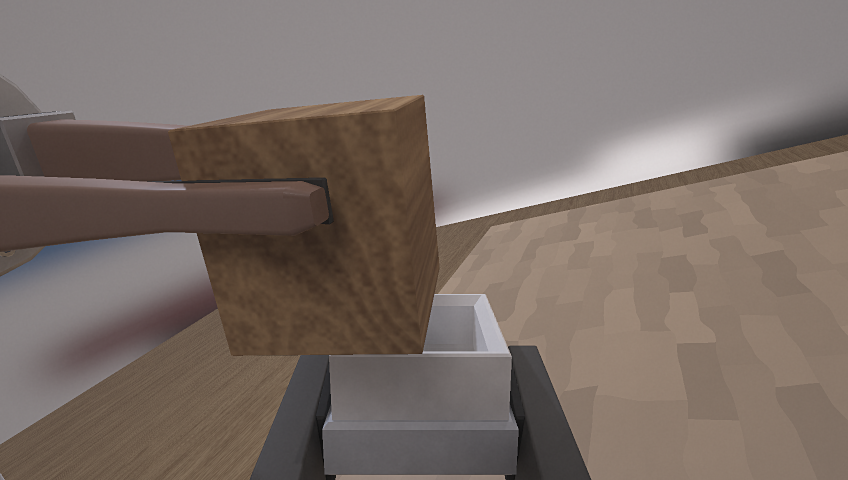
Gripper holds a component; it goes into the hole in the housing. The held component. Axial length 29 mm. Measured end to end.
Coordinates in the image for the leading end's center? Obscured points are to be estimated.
[350, 306]
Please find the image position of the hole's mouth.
[420, 318]
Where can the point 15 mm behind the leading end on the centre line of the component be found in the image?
[334, 211]
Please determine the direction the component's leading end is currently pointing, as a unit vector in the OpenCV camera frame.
[0.10, 0.94, 0.34]
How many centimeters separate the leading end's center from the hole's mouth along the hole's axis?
1.25 cm
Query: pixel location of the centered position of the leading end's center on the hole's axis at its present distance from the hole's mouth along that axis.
[420, 261]
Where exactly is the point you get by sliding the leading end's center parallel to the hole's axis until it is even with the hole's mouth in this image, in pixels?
[353, 381]
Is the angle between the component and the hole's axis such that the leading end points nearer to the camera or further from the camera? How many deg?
7 deg further
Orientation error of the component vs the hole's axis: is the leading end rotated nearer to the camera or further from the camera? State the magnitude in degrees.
7 deg further
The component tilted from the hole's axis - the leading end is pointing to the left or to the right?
right
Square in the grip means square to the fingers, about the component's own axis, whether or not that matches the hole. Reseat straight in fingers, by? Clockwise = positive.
+12°
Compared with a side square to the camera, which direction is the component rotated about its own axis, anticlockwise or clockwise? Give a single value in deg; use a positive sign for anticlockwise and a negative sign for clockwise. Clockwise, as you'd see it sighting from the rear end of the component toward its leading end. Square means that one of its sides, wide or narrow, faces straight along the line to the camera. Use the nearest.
-20
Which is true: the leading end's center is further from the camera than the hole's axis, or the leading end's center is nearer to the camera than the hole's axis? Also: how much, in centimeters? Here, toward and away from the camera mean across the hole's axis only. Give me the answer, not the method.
2.43 cm nearer
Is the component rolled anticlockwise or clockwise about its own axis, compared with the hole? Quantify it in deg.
7 deg clockwise
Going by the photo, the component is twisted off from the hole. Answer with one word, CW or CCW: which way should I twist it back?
CCW
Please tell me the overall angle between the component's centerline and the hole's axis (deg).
9
